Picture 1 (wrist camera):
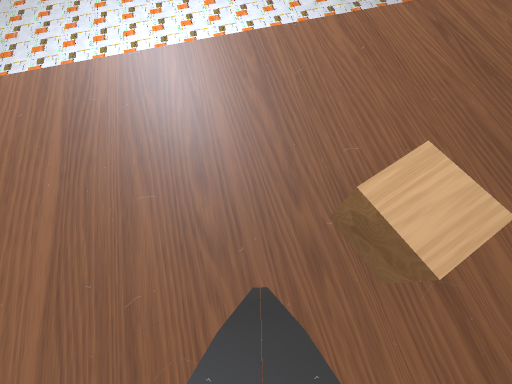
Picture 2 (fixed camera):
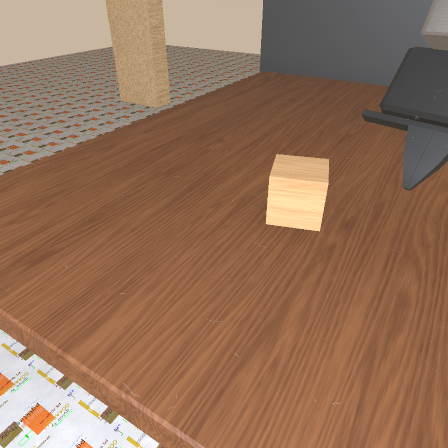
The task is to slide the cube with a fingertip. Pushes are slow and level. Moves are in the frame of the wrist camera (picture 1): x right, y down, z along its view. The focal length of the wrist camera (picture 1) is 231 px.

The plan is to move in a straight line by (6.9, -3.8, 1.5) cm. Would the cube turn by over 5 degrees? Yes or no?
Yes

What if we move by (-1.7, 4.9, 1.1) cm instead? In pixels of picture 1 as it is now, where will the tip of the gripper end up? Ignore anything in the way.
(223, 382)

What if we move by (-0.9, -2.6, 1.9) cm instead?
(241, 225)

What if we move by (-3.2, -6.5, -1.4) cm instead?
(174, 130)

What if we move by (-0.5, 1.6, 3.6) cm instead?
(249, 291)

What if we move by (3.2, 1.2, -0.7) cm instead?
(339, 326)

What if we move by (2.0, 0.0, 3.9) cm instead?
(292, 262)

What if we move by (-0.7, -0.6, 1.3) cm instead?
(245, 266)
